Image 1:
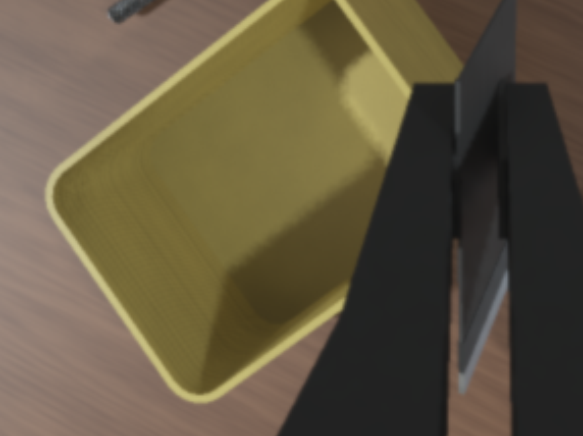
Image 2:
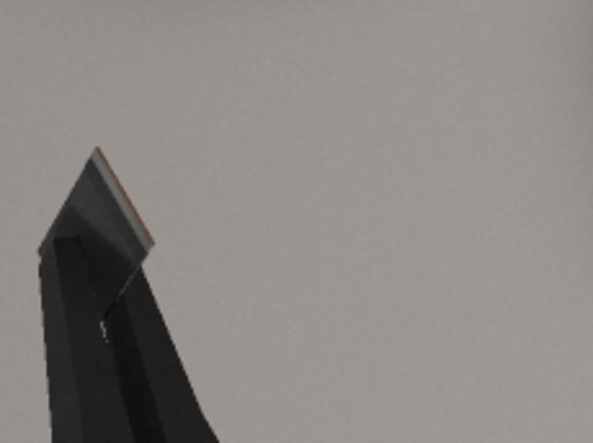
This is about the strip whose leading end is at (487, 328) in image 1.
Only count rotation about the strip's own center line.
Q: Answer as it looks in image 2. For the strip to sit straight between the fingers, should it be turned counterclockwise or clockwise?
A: clockwise

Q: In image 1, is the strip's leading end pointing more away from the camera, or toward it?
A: away

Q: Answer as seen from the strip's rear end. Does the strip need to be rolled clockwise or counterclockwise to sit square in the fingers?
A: counterclockwise
